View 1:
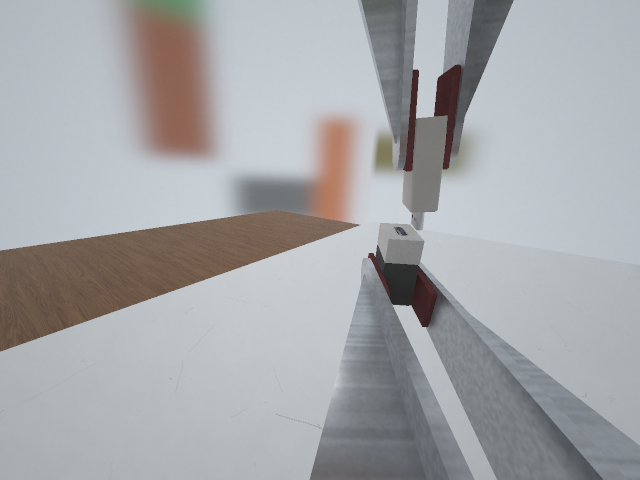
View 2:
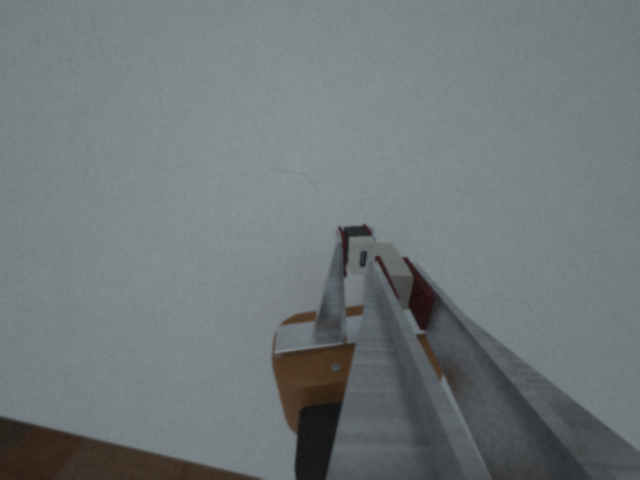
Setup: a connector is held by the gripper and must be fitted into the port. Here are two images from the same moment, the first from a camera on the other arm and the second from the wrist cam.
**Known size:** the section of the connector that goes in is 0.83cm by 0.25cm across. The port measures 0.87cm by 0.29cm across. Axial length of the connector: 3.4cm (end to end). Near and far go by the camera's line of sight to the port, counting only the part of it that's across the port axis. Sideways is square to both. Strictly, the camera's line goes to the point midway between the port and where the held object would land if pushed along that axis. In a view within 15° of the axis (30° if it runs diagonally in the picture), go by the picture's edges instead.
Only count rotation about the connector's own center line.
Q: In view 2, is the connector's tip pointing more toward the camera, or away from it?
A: away
